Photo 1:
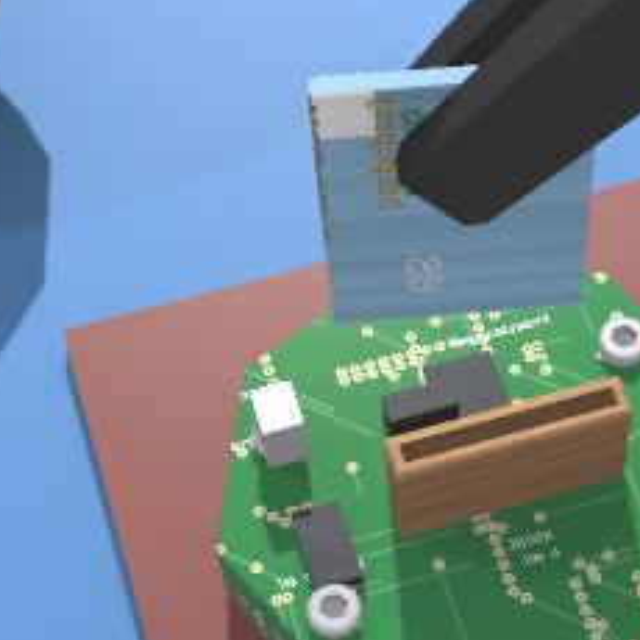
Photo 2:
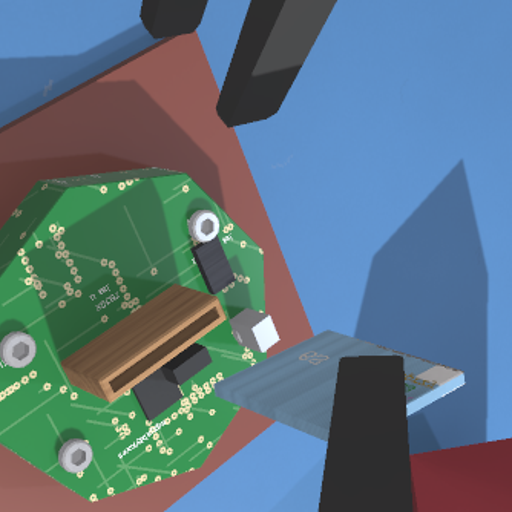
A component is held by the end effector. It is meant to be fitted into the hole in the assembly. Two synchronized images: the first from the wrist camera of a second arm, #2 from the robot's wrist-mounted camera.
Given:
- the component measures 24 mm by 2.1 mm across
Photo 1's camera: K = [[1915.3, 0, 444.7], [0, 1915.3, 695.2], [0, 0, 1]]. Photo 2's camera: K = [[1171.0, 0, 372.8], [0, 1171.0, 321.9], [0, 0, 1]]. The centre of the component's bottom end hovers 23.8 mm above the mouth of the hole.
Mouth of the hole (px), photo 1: [509, 424]
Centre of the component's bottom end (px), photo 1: [456, 306]
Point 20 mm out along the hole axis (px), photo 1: [512, 316]
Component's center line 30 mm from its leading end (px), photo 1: [454, 92]
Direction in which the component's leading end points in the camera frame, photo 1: [0.01, 0.40, 0.92]
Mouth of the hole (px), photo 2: [166, 348]
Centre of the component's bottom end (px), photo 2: [272, 361]
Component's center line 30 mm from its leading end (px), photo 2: [399, 406]
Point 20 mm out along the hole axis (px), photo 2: [233, 374]
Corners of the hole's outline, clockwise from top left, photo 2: [108, 382], [215, 306], [220, 317], [114, 393]
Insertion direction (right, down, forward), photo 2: [-0.67, -0.19, 0.71]
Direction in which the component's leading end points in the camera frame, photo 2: [-0.67, -0.19, 0.71]
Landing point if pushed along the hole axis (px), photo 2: [191, 332]
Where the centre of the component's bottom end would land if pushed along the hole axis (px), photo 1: [458, 435]
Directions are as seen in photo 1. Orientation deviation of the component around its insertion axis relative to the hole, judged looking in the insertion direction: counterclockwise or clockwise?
clockwise
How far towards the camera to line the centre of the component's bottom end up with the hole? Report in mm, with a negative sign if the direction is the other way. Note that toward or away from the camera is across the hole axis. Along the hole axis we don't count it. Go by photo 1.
-1.4
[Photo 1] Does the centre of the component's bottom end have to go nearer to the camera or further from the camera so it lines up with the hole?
Further
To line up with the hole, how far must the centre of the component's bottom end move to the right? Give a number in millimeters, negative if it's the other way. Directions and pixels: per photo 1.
5.5
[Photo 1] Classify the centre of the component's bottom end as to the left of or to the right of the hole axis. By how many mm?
Left, 5.5 mm
